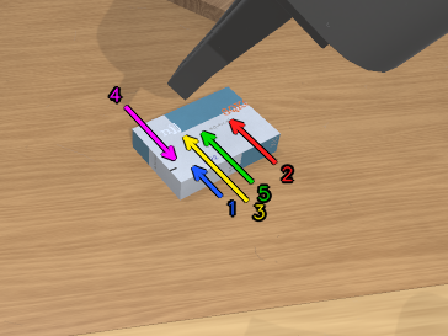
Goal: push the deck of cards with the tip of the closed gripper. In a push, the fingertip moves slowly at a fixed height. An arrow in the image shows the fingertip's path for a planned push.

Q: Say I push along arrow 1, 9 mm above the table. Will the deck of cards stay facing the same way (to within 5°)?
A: No
